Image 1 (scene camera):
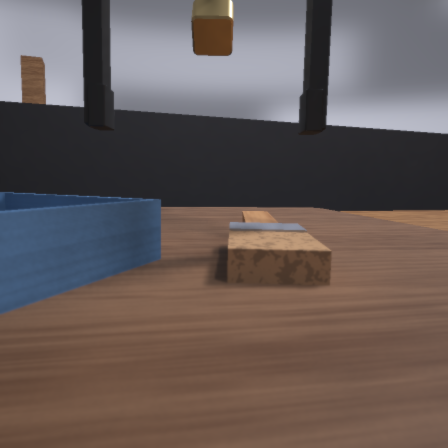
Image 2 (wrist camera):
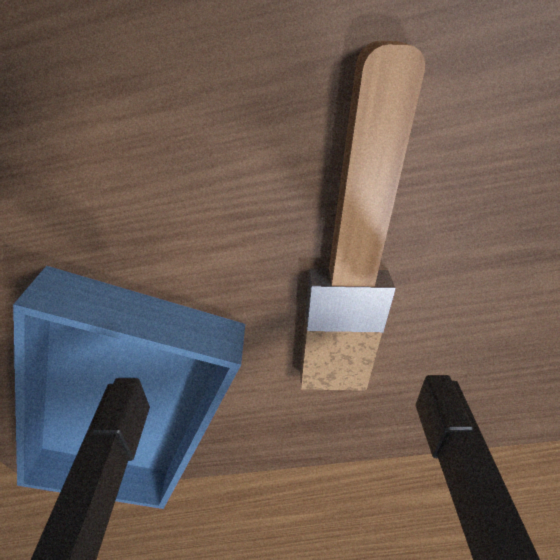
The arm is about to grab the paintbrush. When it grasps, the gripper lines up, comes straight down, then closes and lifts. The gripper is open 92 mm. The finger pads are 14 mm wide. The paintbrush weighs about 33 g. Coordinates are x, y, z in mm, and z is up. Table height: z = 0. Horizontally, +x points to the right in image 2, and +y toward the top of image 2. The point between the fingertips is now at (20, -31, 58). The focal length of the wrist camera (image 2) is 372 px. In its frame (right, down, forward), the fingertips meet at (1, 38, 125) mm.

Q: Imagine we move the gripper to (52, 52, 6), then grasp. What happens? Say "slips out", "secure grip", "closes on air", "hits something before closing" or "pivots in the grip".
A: secure grip

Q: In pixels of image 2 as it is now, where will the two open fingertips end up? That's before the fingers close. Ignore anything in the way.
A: (236, 87) and (532, 84)

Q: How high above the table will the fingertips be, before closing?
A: 6 mm

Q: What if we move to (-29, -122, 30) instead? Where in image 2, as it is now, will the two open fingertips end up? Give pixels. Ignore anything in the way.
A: (107, 450) and (276, 449)

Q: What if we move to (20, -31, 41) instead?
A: (158, 353) and (405, 351)

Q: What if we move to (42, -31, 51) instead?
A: (213, 376) and (476, 374)

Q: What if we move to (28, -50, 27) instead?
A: (195, 357) and (407, 356)

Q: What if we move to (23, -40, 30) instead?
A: (178, 348) and (403, 346)

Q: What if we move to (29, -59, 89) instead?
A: (164, 530) and (458, 528)

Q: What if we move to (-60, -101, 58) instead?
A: (1, 488) and (206, 486)
